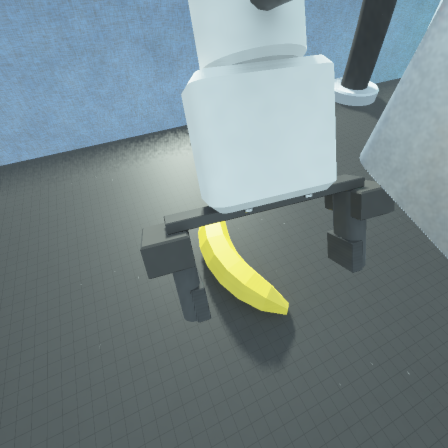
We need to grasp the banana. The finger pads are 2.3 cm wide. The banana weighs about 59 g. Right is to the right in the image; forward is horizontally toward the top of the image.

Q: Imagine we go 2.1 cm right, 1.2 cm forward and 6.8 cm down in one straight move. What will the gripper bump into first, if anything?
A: The table
